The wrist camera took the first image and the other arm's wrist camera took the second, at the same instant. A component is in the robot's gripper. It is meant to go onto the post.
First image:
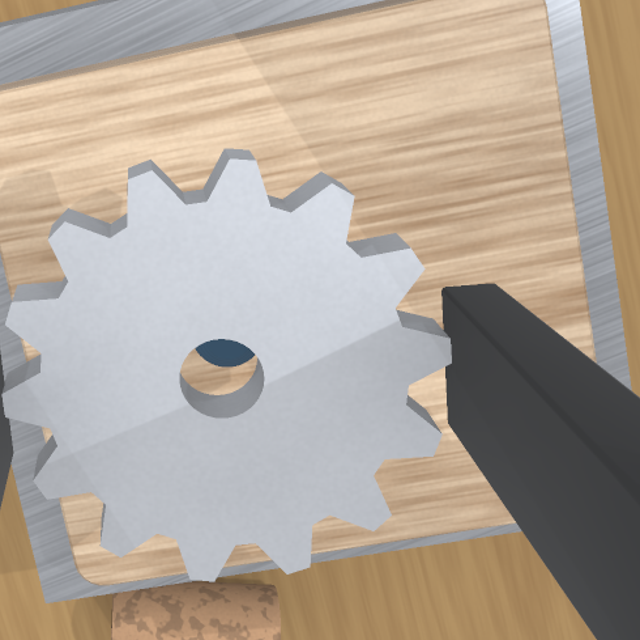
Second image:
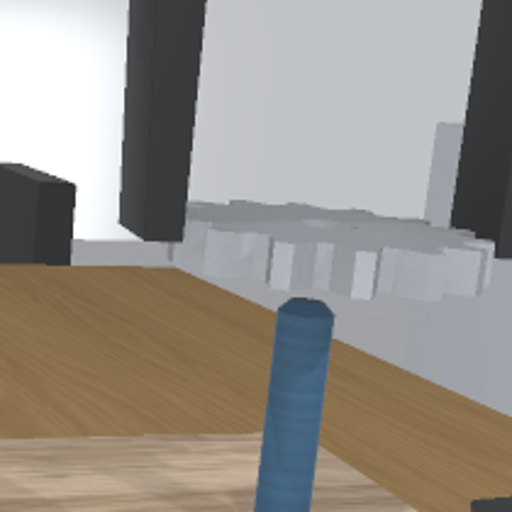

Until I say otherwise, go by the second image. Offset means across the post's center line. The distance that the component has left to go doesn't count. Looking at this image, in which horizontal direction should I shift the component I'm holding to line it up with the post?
To the left.
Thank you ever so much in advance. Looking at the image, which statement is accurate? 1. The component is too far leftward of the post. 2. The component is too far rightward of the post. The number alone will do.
2
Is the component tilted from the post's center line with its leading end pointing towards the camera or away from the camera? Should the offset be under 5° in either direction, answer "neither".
neither
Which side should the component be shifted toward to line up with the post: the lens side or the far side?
the lens side
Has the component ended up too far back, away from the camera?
Yes
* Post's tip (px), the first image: (228, 338)
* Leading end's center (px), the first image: (216, 357)
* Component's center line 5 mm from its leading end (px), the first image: (220, 371)
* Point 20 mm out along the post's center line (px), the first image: (243, 394)
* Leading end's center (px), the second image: (322, 266)
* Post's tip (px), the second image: (307, 301)
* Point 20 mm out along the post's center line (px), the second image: (320, 190)
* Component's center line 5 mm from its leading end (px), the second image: (325, 238)
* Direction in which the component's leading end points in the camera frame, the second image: [-0.09, 0.97, 0.23]
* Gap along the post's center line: 6.5 mm
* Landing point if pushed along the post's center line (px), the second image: (318, 301)
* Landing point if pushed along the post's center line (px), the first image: (213, 340)
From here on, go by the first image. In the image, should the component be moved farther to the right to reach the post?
Yes
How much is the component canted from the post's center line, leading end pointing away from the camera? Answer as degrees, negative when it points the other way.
0
